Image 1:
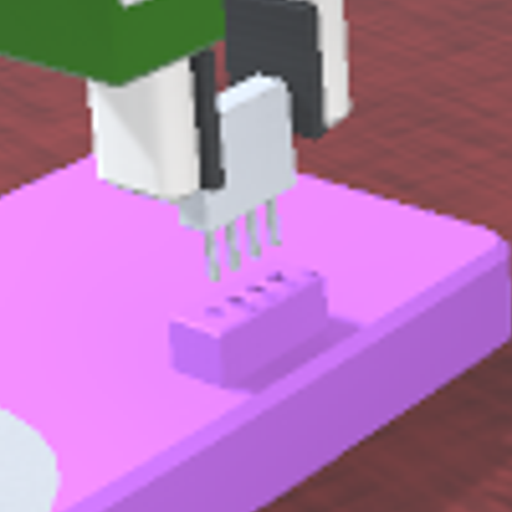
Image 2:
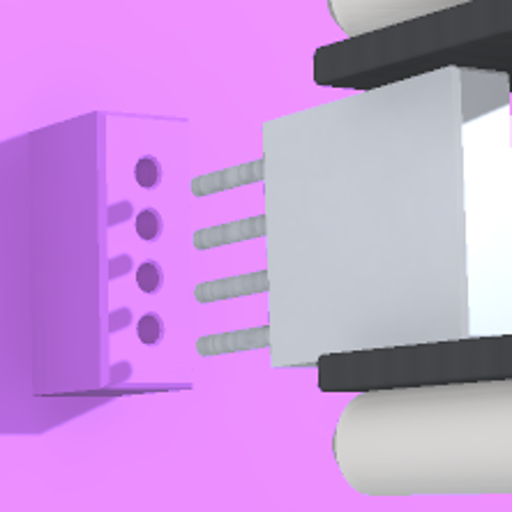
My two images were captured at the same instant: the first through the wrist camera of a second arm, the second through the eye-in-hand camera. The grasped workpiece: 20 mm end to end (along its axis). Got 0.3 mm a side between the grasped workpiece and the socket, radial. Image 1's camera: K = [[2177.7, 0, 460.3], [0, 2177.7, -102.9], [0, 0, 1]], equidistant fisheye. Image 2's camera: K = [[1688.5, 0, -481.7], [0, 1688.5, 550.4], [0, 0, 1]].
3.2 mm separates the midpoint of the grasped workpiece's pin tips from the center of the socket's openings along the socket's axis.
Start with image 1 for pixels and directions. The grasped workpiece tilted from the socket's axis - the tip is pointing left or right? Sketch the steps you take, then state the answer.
Tip at (245, 261)
20 mm back along its center line: (228, 102)
If it were straight, that would be at (234, 101)
The difference has a component of 5.9 px left
At about 8.93 px/mm, that's 5.9 / 8.93 = 0.7 mm
Its tail end leans asin(0.7 / 20) = 2° that way, so its tip points right
=> right
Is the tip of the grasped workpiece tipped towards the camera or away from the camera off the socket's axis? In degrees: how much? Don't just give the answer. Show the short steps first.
If it were straight, the grasped workpiece would be seen about 64° from end-on
It's seen about 63° from end-on
Its tail end leans 64 - 63 = 1° towards the camera, so its tip points away from the camera
=> away, 1°
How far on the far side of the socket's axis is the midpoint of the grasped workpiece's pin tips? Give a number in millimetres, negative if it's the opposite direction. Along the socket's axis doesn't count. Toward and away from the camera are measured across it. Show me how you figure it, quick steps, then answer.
Image 1: tip at (245, 261), socket at (247, 293)
Image 2: tip at (200, 266), socket at (149, 251)
Let g be the gap along the axis, d the offset away from image 1's camera, and s the offset to the right in image 1
s ≈ 0.0 mm
In image 1 it looks 3.7 mm out along the axis: 0.89 g + 0.45 d = 3.7
In image 2 it looks 1.7 mm across the axis (down is positive): 0.84 d + 0.54 s = 1.7
Solving: g = 3.1 mm, d = 2.0 mm
=> 2.0
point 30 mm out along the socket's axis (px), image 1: (230, 50)
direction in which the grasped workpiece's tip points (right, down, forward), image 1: [0.06, 0.95, 0.30]
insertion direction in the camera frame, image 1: [0.02, 0.96, 0.29]
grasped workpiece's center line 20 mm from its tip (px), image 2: (482, 205)
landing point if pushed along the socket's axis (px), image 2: (165, 273)
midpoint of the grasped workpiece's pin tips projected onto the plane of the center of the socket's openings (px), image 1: (247, 286)
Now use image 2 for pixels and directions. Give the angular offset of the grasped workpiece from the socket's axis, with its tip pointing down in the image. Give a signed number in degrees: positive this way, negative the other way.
1
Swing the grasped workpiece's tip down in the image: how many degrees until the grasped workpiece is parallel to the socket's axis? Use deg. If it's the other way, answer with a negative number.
-1
